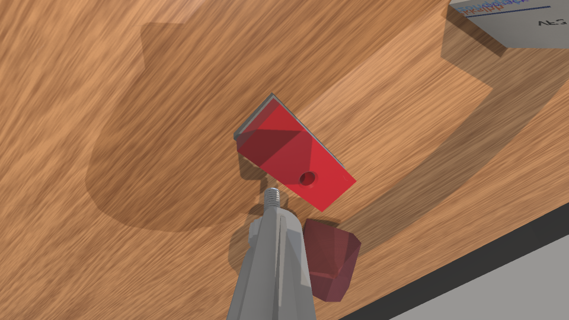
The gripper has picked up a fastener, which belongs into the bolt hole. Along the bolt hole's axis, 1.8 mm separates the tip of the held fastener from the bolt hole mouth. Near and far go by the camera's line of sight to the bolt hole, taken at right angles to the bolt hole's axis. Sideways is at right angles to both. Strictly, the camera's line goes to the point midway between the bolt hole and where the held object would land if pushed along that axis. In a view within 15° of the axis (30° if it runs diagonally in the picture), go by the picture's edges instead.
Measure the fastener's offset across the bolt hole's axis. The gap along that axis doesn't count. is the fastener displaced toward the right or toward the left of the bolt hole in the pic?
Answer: toward the left
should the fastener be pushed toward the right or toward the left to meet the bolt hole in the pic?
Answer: toward the right
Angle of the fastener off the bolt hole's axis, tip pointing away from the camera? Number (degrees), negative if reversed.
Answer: -10
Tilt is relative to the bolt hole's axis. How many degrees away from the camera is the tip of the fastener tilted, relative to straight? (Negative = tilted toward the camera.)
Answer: -10°
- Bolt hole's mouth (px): [308, 180]
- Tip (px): [272, 192]
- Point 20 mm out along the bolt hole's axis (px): [318, 195]
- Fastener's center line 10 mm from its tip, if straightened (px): [274, 200]
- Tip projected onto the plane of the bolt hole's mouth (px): [271, 190]
